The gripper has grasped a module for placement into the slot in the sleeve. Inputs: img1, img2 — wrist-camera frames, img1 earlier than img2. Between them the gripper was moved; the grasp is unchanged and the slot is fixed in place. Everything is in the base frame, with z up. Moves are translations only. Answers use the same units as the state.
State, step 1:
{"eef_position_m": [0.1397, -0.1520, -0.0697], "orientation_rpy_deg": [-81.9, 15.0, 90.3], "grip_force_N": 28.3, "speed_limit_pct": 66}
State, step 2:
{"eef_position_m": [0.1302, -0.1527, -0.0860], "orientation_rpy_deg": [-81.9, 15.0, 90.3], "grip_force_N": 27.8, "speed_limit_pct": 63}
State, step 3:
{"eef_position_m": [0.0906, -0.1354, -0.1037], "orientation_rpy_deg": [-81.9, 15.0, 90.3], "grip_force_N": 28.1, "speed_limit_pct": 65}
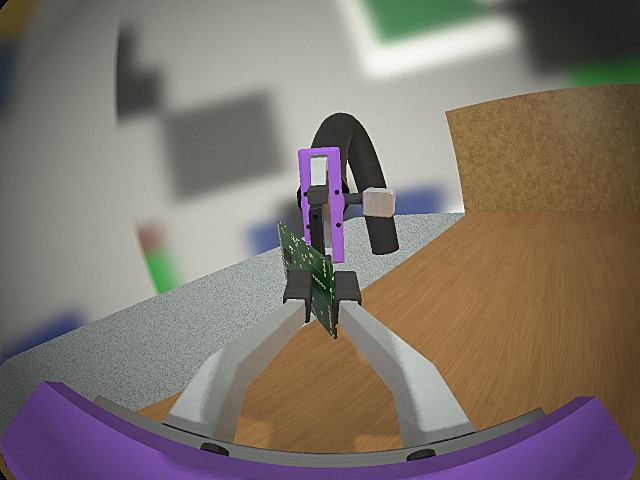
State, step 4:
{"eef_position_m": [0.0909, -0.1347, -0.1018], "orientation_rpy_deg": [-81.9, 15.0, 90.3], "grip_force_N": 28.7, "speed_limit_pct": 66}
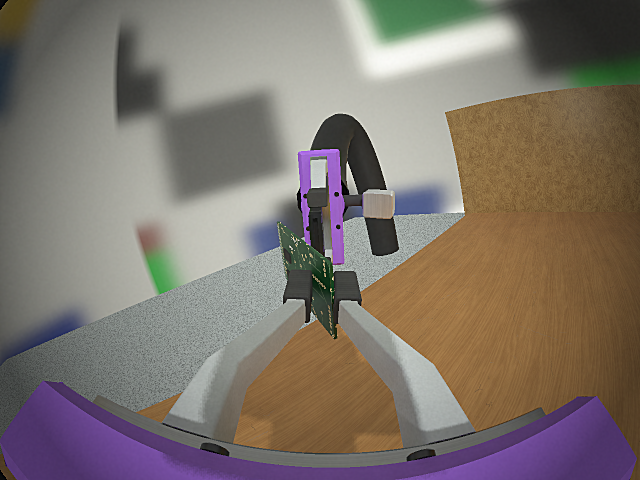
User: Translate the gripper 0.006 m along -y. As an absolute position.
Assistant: [0.0909, -0.1407, -0.1018]
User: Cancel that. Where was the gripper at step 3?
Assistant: [0.0906, -0.1354, -0.1037]
